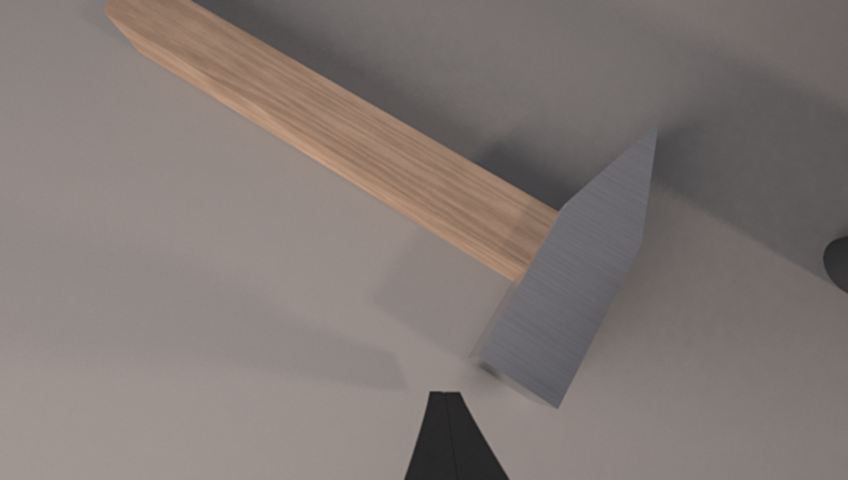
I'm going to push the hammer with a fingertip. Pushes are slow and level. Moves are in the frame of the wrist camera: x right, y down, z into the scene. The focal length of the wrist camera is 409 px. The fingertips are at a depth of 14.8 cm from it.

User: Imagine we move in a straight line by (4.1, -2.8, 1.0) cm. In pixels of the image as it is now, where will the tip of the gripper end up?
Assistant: (550, 321)

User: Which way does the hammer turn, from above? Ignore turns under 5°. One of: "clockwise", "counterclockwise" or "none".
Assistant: counterclockwise

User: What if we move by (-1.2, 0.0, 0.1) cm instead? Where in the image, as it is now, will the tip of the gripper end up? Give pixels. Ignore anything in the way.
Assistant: (410, 403)
